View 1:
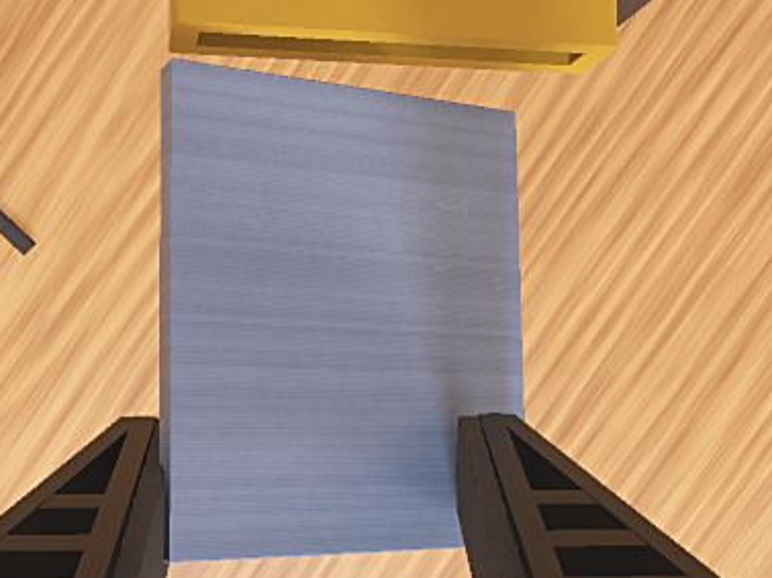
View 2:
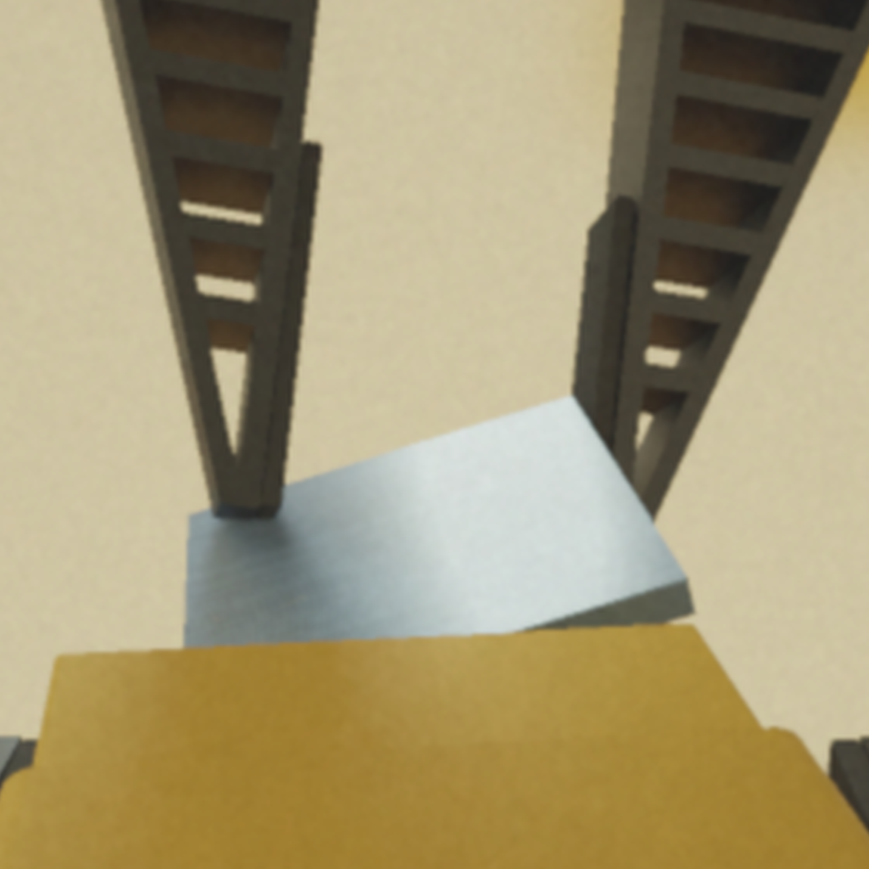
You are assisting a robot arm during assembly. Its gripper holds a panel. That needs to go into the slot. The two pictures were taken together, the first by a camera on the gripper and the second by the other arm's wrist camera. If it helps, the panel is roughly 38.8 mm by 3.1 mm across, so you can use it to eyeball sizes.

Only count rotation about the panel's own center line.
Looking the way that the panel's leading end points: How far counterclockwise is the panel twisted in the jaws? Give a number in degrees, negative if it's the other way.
-26.4
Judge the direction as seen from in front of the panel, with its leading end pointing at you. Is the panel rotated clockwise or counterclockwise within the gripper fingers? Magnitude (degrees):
Counterclockwise, 26.4°
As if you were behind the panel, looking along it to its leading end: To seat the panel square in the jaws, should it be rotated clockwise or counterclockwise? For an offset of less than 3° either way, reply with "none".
Counterclockwise
